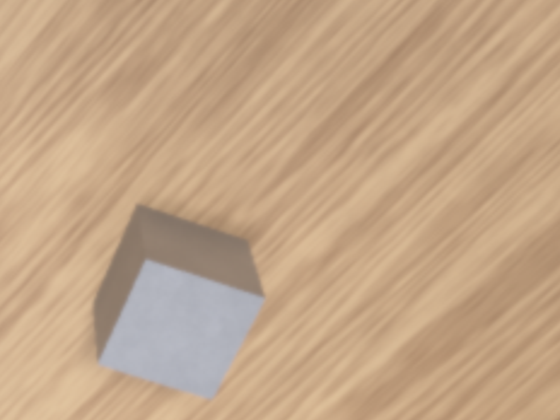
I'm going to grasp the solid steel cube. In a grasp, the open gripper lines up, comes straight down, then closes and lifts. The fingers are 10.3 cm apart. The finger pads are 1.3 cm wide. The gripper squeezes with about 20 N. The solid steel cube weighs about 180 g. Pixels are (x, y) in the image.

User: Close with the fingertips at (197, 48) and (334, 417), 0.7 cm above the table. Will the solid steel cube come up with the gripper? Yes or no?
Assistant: No
